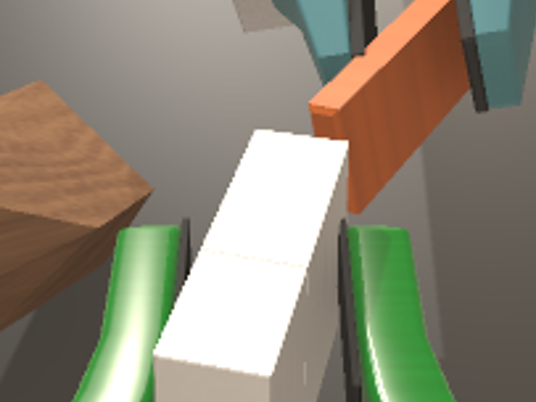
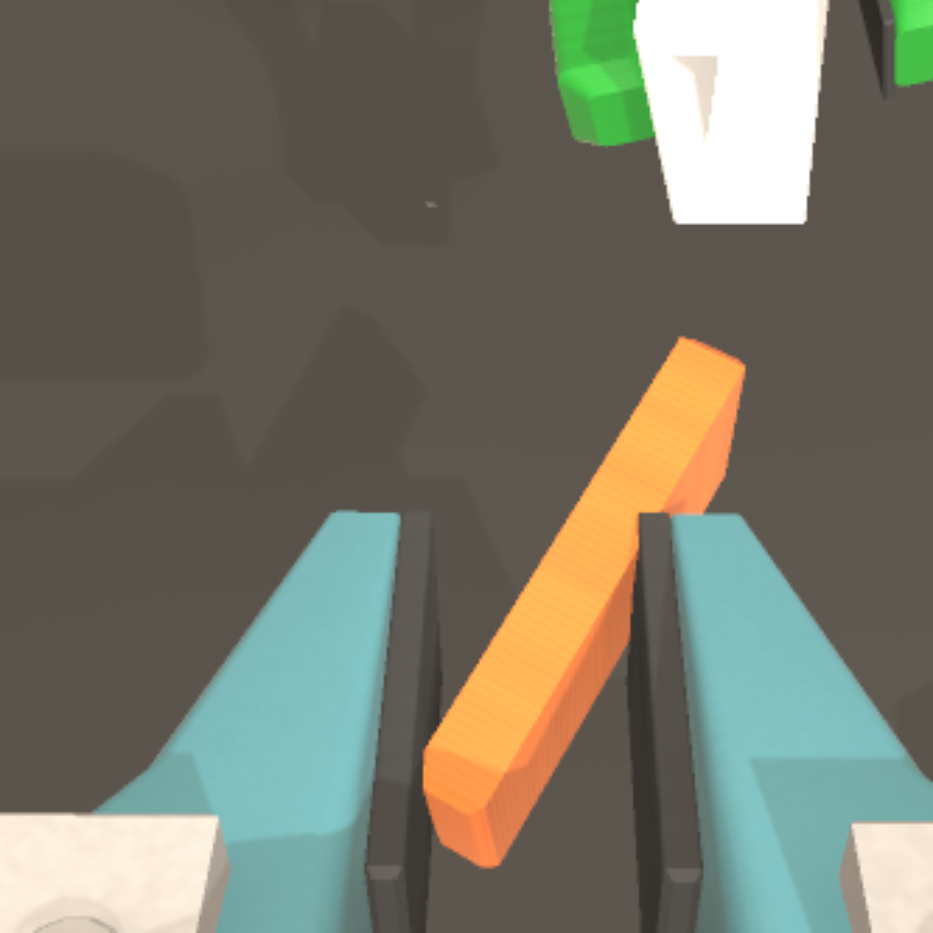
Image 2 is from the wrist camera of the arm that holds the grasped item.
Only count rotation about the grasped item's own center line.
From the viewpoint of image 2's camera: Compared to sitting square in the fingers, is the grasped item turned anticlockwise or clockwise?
Anticlockwise

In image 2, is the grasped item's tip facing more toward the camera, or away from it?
Away

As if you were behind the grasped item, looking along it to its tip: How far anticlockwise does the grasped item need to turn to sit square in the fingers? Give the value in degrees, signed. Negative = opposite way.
-2

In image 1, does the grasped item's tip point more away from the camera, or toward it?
Toward

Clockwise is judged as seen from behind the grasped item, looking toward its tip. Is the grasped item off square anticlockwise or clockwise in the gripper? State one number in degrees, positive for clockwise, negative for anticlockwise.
-2
